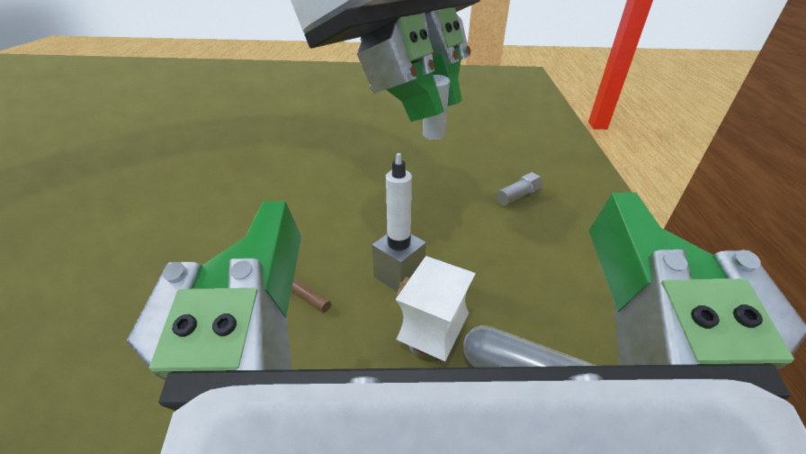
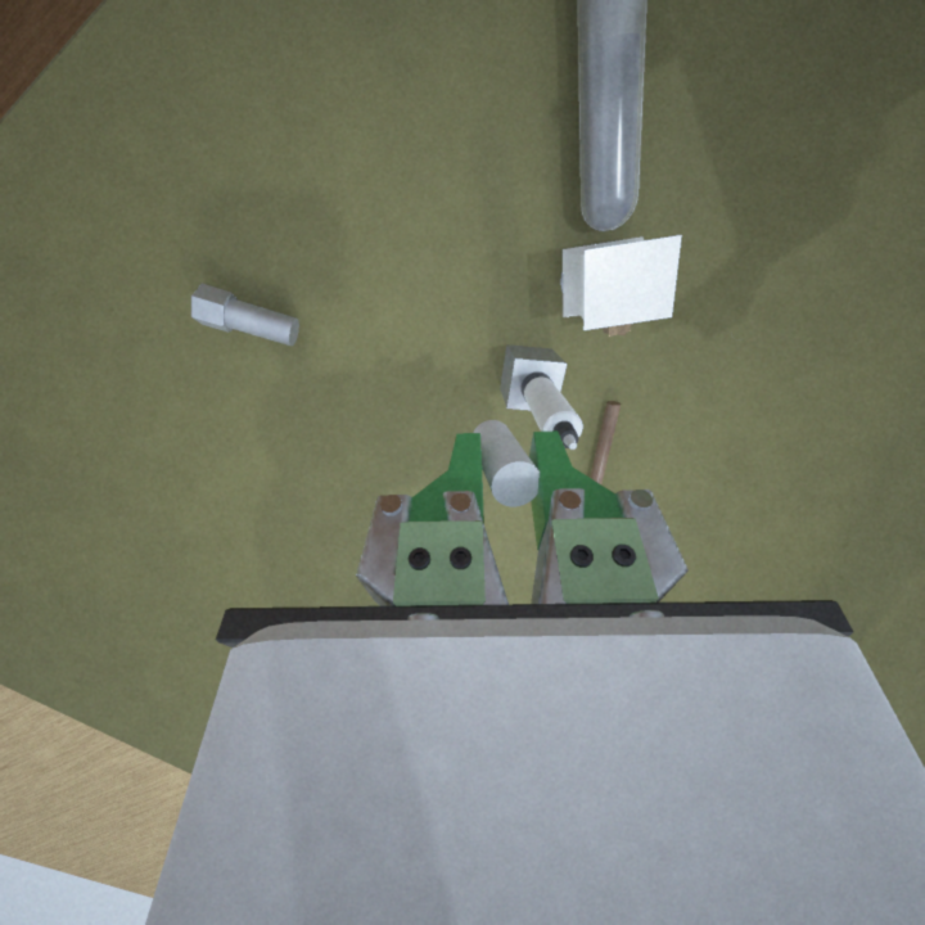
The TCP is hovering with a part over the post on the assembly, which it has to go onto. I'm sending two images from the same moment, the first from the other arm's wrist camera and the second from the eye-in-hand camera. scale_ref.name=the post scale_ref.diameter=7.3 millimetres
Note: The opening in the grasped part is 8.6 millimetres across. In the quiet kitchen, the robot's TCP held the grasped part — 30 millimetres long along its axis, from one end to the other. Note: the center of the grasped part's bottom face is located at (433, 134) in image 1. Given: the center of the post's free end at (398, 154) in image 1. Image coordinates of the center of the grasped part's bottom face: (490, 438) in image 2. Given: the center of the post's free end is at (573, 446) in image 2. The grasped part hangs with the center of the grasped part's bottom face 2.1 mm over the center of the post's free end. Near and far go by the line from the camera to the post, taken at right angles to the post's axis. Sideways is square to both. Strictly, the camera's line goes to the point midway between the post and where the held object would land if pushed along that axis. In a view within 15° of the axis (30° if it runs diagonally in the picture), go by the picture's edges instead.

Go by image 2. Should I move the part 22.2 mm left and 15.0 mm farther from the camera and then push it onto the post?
Not yet. That move goes the wrong way. Tilt the part's rear end 7° left, pivoting on its leading end. Shift the part 22.2 mm right and 15.0 mm farther from the camera. Then push it straight on.
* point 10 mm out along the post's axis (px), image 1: (398, 135)
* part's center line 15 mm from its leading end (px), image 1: (435, 108)
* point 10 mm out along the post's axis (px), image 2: (582, 461)
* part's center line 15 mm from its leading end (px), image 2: (502, 458)
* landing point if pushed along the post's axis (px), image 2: (490, 435)
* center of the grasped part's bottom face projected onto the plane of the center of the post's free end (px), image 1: (433, 137)

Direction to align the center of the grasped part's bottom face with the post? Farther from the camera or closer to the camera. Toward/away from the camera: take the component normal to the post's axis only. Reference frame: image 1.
closer

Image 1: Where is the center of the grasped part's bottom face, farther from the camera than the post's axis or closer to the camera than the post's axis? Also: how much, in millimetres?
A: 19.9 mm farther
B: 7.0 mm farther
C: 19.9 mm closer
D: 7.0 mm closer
A
